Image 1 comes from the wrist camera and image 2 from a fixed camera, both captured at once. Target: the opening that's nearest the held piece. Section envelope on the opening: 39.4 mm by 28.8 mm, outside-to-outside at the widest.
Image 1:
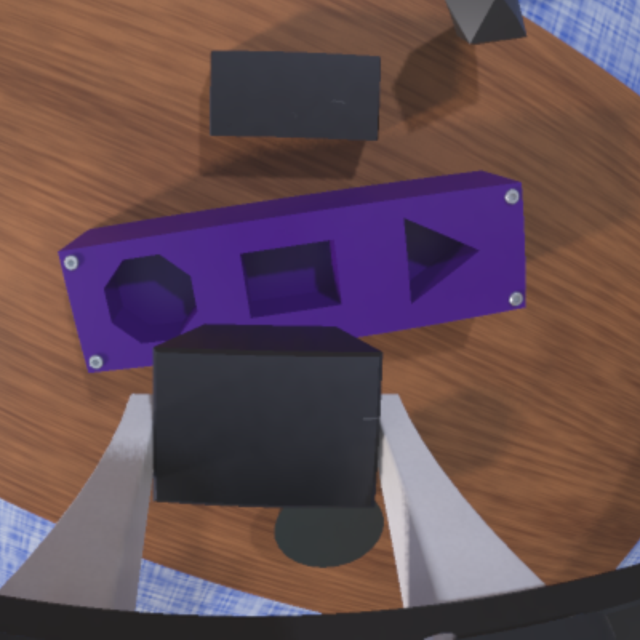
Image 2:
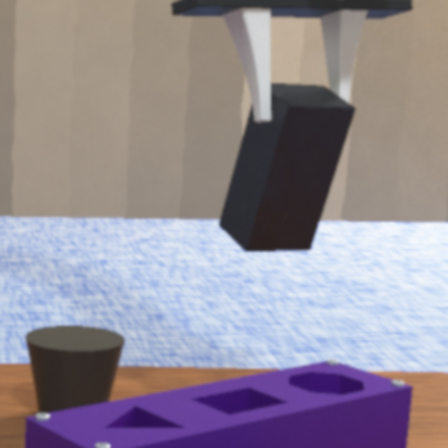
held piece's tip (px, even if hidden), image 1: [269, 371]
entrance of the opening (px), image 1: [291, 279]
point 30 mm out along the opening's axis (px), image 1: [296, 302]
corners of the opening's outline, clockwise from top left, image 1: [239, 253], [334, 239], [341, 304], [250, 318]
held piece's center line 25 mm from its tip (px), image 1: [268, 384]
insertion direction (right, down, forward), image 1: [0.02, -0.24, 0.97]
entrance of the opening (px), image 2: [239, 400]
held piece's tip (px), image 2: [264, 239]
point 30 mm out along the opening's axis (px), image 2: [243, 341]
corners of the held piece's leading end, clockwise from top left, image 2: [219, 227], [281, 226], [308, 251], [245, 252]
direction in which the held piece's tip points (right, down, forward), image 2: [-0.21, 0.85, 0.48]
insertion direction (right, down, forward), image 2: [-0.04, 0.97, 0.24]
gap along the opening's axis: 79.4 mm
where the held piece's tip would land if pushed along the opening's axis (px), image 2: [252, 395]
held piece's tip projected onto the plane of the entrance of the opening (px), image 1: [265, 289]
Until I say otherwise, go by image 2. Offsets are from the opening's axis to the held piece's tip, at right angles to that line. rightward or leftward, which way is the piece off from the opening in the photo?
rightward
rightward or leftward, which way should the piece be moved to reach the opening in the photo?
leftward
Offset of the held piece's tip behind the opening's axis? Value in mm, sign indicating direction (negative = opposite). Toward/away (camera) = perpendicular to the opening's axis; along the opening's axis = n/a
9.8
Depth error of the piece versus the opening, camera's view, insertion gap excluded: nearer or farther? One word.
farther
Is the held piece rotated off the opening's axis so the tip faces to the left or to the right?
left
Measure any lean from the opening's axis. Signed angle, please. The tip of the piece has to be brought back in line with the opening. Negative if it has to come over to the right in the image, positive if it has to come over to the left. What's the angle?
-11°
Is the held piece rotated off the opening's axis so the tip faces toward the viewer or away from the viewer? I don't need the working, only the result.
away
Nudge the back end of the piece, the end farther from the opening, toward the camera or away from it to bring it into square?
Away from it
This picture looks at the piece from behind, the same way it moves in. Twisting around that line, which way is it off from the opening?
Clockwise.
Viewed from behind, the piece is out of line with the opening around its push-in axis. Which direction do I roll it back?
Counterclockwise
